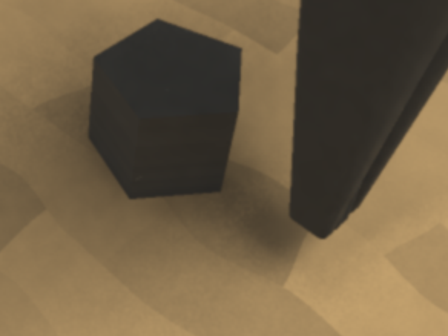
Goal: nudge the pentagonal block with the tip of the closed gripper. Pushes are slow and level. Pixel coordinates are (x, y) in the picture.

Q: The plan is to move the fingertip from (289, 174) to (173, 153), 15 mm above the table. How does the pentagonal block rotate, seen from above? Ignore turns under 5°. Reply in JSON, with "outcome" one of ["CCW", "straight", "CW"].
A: {"outcome": "CW"}
